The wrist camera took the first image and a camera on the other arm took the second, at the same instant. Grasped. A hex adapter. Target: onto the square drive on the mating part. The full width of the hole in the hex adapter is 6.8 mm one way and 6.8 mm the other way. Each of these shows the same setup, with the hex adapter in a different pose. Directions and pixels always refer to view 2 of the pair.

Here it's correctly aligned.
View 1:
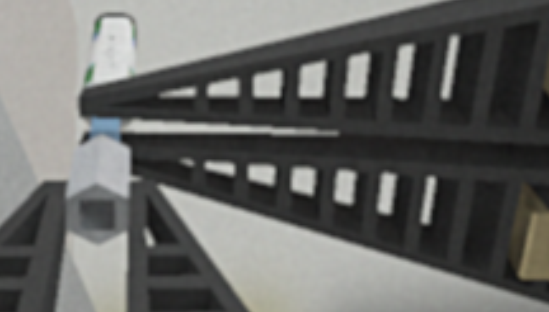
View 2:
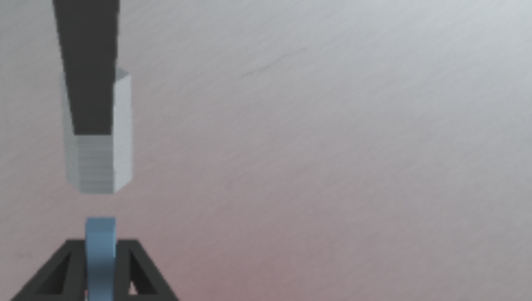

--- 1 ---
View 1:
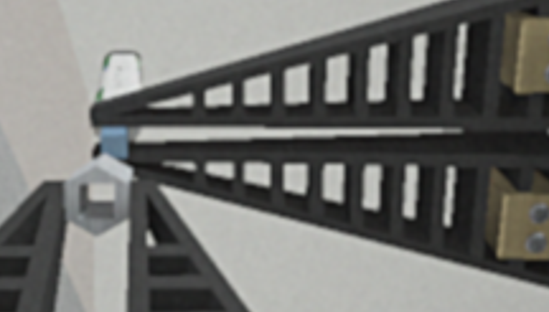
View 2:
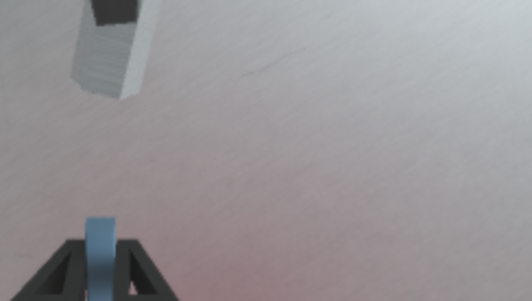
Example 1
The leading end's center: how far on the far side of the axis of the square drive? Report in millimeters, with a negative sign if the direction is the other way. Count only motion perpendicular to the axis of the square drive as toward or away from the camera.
0.6
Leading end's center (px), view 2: x=104, y=86
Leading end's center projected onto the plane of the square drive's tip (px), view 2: x=107, y=222
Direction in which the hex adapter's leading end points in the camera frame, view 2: [-0.23, 0.85, 0.48]

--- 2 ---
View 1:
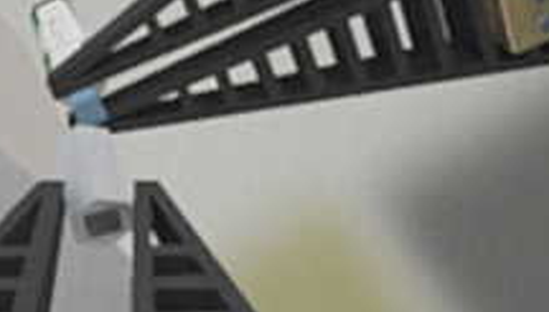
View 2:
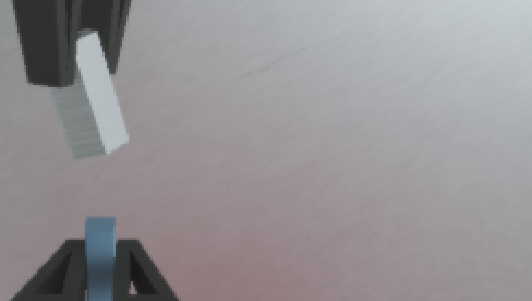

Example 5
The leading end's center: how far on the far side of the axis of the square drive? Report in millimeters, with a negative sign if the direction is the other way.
3.6
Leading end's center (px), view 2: x=98, y=147
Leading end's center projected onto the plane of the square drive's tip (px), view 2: x=100, y=215
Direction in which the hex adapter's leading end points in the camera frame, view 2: [0.27, 0.87, 0.41]

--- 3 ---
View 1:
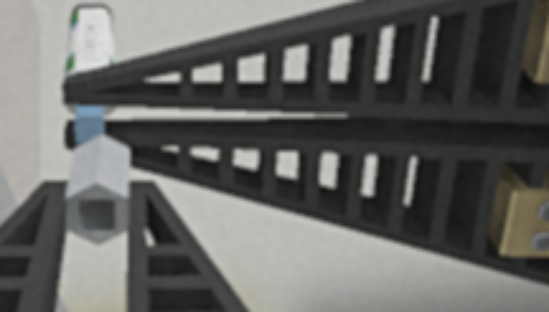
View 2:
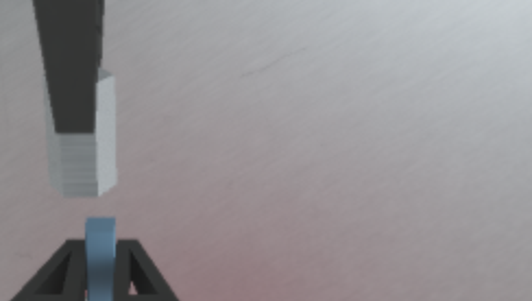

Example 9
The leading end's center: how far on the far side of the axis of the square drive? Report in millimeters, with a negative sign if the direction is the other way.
-2.5
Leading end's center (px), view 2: x=82, y=185
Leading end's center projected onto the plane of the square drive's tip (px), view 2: x=84, y=231
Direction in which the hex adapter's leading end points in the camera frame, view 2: [0.00, 0.89, 0.46]
